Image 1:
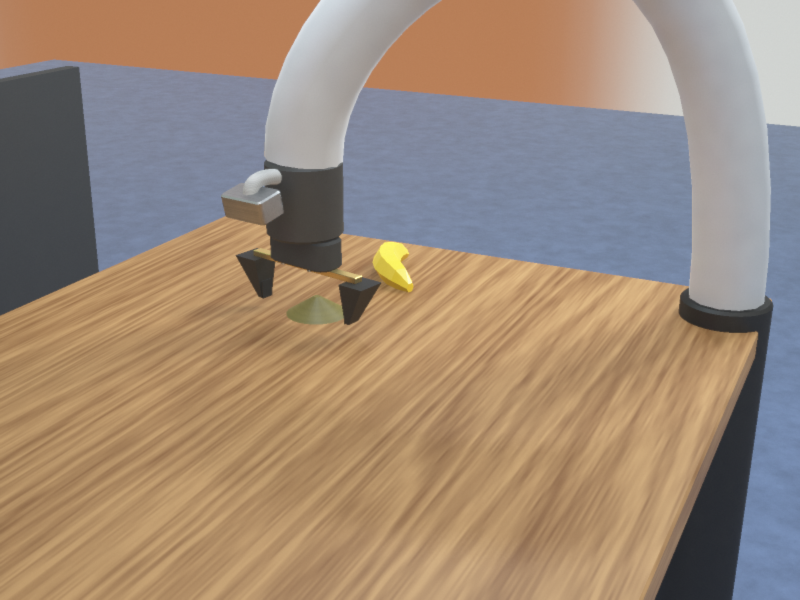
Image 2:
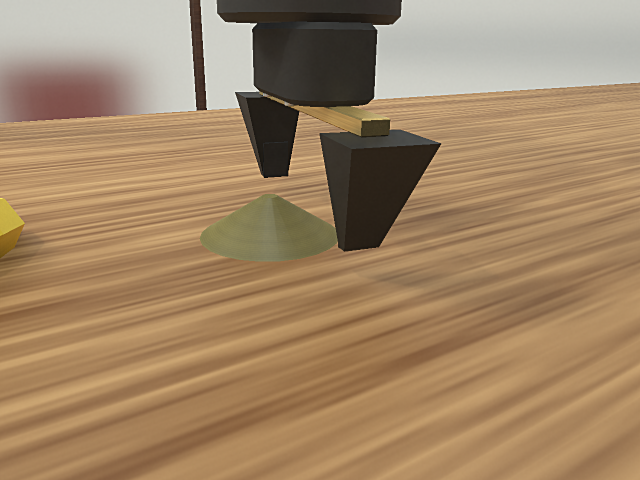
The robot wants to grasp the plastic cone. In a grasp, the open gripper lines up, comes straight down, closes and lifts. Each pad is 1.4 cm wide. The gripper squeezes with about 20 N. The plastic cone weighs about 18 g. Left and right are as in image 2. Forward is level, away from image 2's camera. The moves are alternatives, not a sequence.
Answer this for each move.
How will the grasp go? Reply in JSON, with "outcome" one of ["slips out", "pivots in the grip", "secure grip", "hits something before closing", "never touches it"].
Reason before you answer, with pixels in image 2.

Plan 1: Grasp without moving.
Open fingertips: (276, 177) and (354, 245)
Their height above the table: 1.1 cm
Way in: clear.
The fingers overlap it by 0.1 cm from their tips.
They meet a corner or a slope.
That's too steep for friction to hold.
Answer: {"outcome": "slips out"}

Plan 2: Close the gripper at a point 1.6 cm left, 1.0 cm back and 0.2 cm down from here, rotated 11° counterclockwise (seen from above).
Open fingertips: (225, 186) and (335, 255)
Their height above the table: 0.9 cm
Way in: clear.
The fingers overlap it by 0.9 cm from their tips.
They meet a corner or a slope.
That's too steep for friction to hold.
Answer: {"outcome": "slips out"}
